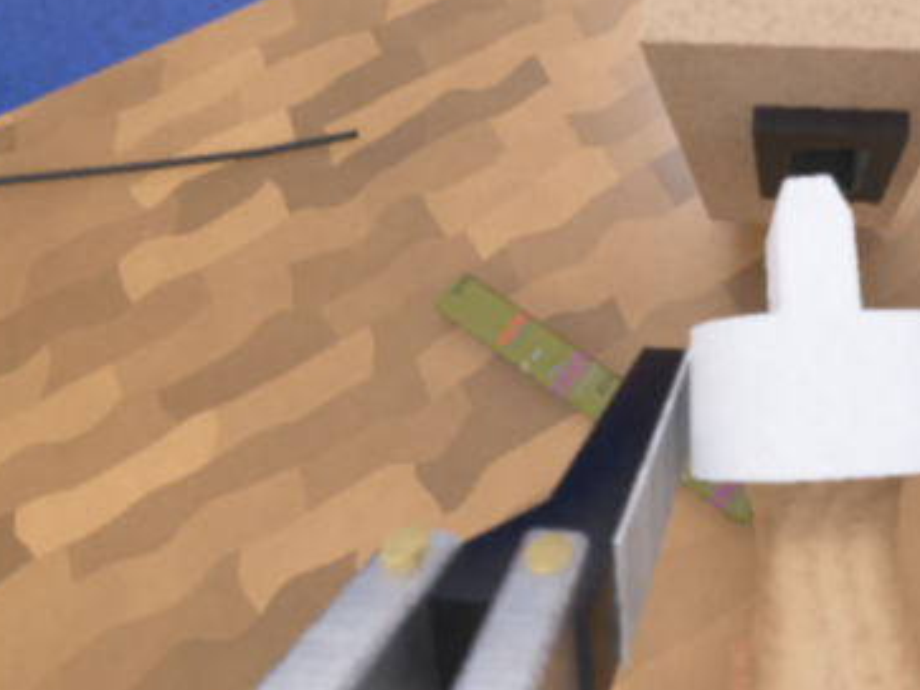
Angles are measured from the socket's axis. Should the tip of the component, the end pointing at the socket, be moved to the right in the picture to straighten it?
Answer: Yes

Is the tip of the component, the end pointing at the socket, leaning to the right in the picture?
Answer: No

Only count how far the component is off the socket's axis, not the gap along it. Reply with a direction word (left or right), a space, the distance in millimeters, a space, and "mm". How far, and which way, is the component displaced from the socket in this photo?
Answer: left 4 mm

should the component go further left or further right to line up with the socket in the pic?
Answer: further right

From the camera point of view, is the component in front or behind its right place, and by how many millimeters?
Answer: In front, 19 mm

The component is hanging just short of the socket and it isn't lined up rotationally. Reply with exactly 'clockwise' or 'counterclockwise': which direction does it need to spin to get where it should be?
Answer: counterclockwise

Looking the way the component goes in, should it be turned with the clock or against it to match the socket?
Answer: Against it
